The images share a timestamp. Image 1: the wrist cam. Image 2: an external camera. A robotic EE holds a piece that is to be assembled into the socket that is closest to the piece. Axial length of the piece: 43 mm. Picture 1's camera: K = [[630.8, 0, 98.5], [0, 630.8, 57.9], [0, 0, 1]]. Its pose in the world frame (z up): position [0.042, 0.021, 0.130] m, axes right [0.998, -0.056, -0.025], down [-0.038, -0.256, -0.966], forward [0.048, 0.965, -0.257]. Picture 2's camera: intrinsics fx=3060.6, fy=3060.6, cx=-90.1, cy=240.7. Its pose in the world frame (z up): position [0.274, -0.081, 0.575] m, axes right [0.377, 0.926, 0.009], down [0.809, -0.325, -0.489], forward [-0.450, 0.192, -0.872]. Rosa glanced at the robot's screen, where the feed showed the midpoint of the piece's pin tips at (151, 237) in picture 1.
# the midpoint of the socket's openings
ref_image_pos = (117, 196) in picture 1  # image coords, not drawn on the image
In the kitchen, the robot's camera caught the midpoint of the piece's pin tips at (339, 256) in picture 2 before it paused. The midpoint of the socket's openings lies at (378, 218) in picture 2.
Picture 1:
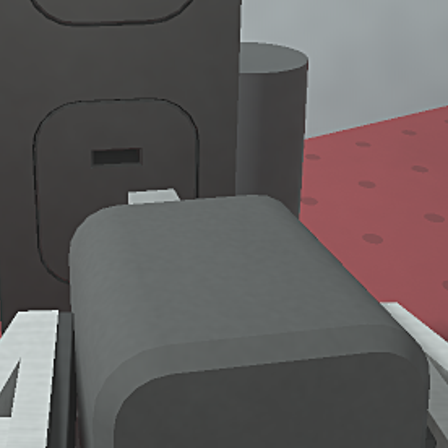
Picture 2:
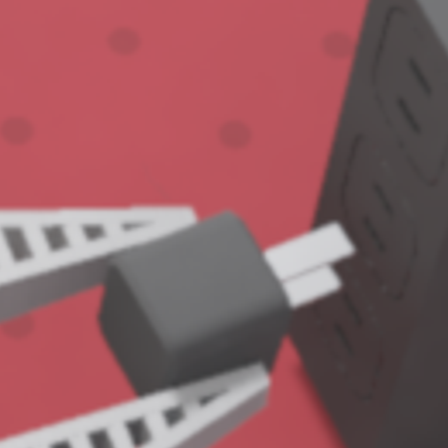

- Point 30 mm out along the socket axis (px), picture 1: (140, 326)
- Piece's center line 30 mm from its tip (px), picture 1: (215, 388)
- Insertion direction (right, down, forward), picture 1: [-0.06, -0.26, 0.97]
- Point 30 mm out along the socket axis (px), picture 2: (231, 271)
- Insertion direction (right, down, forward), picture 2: [0.93, -0.33, 0.19]
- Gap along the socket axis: 9.8 mm
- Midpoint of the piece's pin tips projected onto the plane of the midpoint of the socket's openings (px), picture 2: (386, 239)
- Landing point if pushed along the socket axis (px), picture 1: (142, 203)

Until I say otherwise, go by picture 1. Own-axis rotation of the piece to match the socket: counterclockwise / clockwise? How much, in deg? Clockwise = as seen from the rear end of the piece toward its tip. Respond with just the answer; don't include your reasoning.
0°

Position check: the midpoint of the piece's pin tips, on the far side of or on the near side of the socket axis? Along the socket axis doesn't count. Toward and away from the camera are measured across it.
Far side

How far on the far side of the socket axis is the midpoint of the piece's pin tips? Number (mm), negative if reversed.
2.2

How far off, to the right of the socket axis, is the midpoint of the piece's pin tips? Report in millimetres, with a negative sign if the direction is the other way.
3.5

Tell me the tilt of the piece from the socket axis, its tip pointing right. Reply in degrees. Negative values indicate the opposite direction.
-4

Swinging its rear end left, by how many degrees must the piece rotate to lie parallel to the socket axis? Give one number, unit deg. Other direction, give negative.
4

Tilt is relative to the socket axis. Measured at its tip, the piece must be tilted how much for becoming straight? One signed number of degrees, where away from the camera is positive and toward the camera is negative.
-3°

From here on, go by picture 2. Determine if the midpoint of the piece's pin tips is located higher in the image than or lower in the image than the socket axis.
Lower

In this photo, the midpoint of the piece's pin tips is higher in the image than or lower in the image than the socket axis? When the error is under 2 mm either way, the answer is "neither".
Lower

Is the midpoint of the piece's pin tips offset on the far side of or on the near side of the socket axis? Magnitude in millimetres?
Near side, 0.2 mm
